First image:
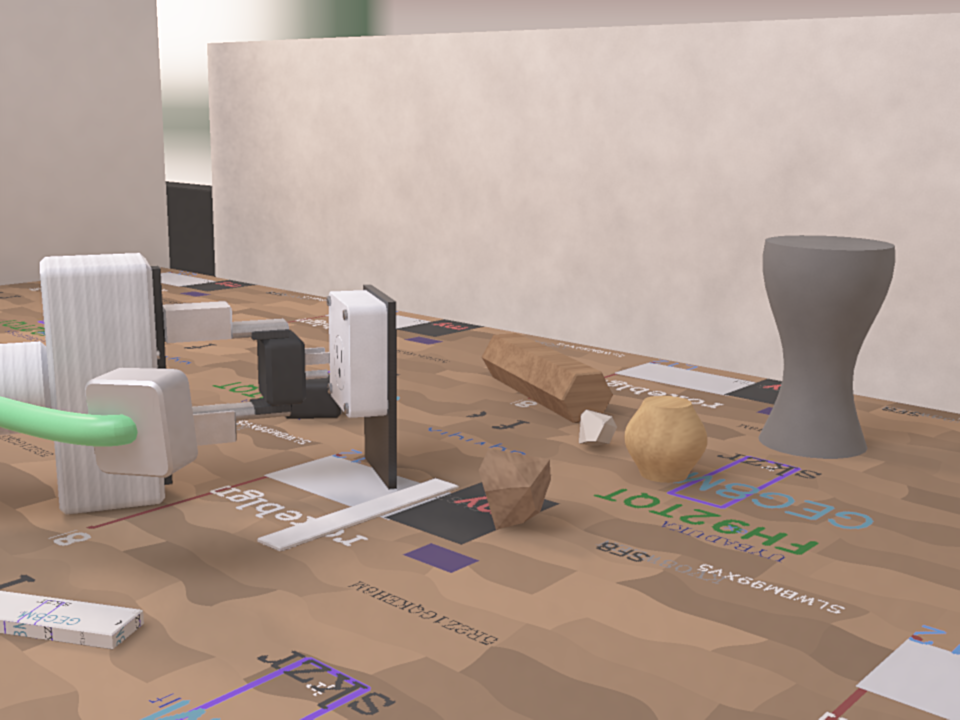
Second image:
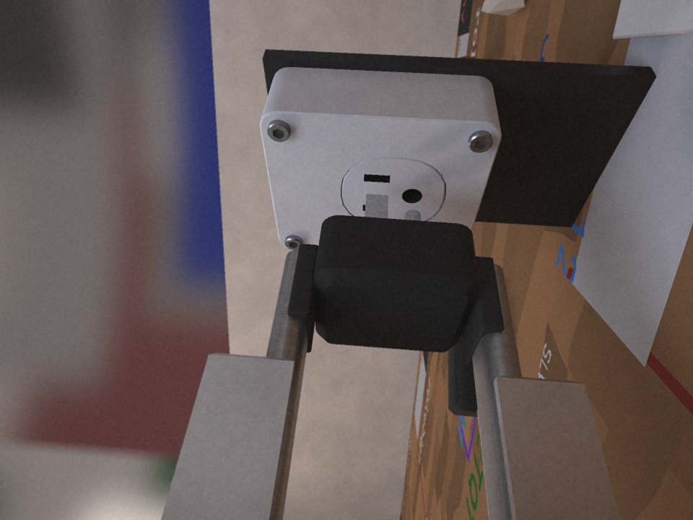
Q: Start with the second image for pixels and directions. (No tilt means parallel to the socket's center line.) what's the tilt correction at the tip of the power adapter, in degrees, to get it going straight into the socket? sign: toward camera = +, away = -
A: +3°
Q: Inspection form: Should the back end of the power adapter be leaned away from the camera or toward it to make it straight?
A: The back end should be leaned 3° away from the camera.
